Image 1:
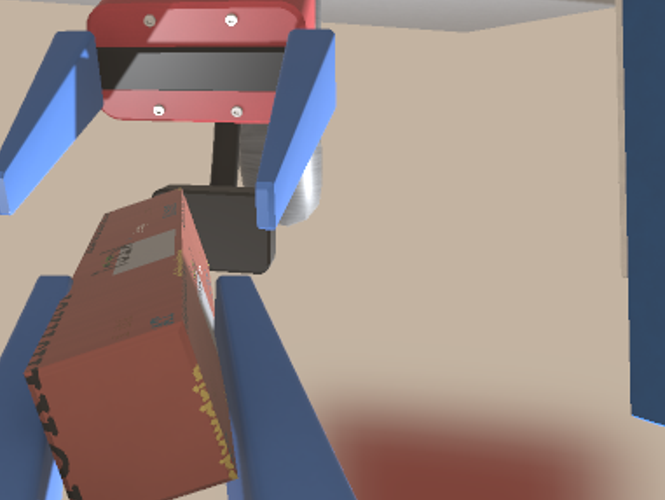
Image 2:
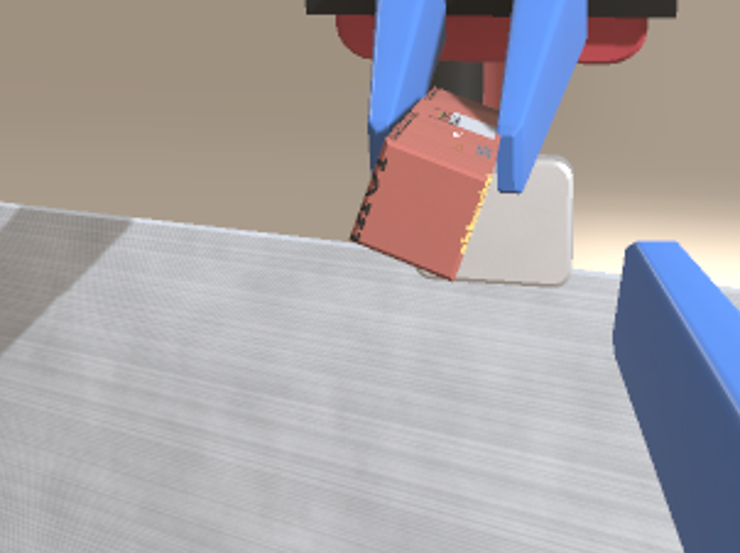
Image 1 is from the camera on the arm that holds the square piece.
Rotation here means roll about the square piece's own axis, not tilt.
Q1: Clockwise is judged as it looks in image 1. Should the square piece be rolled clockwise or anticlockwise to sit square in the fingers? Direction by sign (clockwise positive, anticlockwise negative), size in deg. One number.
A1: 19

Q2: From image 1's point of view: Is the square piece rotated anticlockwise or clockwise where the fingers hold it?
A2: anticlockwise

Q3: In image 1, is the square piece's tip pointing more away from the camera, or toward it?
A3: away

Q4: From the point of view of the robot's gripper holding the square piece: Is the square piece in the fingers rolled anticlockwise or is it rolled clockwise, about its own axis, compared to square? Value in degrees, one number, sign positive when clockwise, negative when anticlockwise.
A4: -19

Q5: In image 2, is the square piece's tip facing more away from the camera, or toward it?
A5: toward
